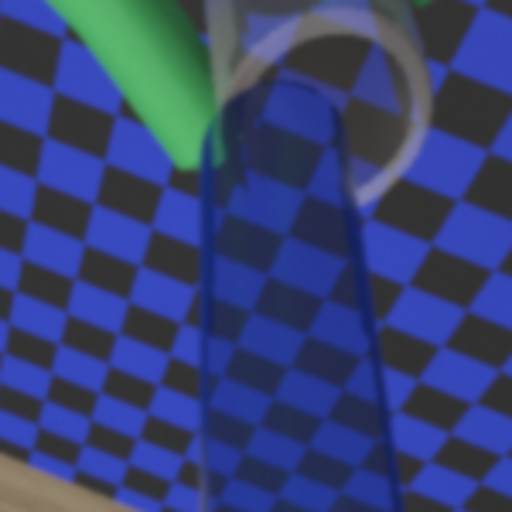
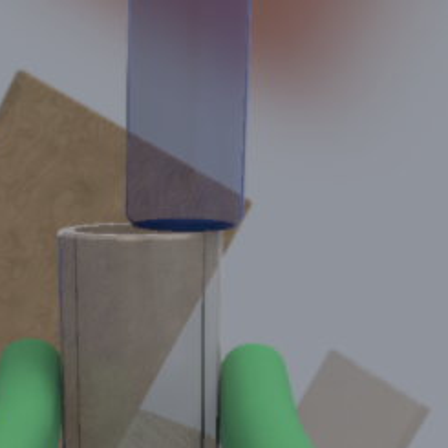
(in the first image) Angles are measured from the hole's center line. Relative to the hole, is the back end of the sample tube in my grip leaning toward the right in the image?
No
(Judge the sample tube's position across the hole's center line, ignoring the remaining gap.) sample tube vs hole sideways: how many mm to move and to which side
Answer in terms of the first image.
4.9 mm, right
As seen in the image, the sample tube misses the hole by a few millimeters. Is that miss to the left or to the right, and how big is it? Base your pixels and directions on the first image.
To the left, 4.9 mm
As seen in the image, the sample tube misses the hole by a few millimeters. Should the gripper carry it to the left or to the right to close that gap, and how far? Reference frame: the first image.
To the right, 4.9 mm
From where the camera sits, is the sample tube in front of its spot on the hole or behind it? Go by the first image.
behind
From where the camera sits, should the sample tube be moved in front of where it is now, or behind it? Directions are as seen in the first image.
in front
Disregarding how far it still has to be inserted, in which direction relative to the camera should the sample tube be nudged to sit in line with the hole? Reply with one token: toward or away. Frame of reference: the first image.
toward
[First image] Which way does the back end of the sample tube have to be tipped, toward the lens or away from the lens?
Away from the lens
